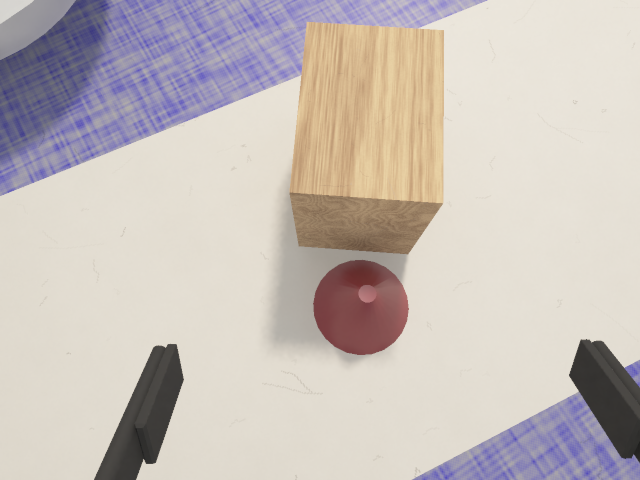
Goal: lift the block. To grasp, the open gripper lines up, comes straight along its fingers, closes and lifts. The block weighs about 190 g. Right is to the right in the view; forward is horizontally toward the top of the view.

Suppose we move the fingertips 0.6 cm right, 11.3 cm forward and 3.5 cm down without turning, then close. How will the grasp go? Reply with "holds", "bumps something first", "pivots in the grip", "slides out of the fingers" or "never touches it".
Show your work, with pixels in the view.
Open fingertips: (251, 35) and (490, 32)
Their height above the table: 9.5 cm
Way in: clear.
Between the pads: nothing. They close 2.6 cm short of it.
Answer: never touches it
